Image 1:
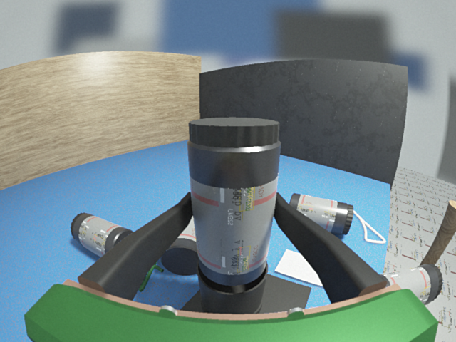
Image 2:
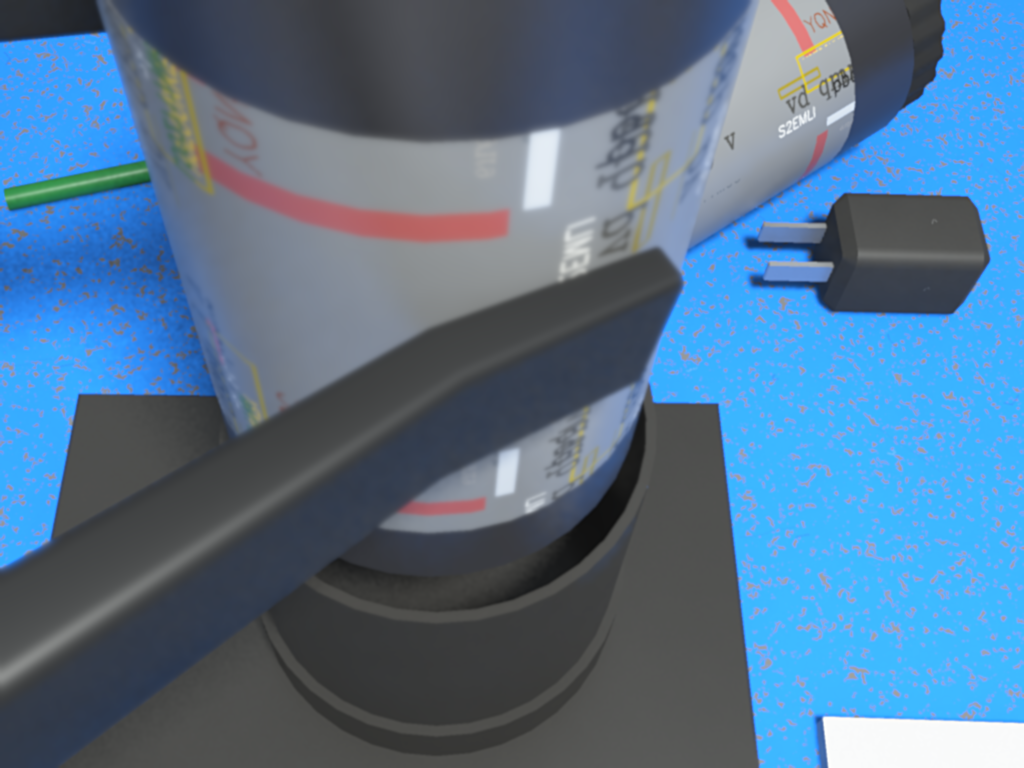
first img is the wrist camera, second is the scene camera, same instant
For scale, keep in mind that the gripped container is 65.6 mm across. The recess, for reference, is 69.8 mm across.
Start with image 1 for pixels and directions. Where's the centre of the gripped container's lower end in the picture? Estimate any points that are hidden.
x=232, y=260
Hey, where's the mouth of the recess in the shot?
x=232, y=265
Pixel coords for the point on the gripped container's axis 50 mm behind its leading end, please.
x=233, y=220
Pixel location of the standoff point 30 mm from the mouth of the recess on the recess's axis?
x=232, y=244
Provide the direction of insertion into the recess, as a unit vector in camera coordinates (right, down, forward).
[0.00, 0.94, 0.35]
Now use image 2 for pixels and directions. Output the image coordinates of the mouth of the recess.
x=440, y=415
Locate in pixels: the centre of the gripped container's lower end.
x=432, y=391
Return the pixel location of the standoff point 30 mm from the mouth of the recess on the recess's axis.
x=440, y=314
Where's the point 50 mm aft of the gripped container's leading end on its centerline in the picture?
x=432, y=189
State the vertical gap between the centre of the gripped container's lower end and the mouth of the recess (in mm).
9.1 mm
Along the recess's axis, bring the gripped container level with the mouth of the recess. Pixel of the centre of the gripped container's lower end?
x=433, y=418
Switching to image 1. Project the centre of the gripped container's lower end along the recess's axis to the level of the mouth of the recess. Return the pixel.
x=232, y=266
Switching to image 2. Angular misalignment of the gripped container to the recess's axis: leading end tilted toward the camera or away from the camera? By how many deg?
0°
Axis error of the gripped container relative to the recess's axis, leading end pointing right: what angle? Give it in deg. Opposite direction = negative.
0
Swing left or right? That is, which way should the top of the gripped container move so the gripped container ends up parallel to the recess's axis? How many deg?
0°
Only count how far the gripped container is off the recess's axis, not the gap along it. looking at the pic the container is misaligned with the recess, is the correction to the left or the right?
to the right
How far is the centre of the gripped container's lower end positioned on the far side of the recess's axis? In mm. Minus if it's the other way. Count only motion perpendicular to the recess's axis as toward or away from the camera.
-0.7
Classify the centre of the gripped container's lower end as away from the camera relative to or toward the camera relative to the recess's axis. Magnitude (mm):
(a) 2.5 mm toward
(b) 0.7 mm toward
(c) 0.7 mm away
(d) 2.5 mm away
b
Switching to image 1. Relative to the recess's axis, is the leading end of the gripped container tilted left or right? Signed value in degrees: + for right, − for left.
0
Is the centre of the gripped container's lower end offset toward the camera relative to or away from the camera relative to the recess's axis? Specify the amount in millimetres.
Toward, 1.4 mm
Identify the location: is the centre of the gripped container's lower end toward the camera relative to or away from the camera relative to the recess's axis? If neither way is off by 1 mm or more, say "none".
Toward
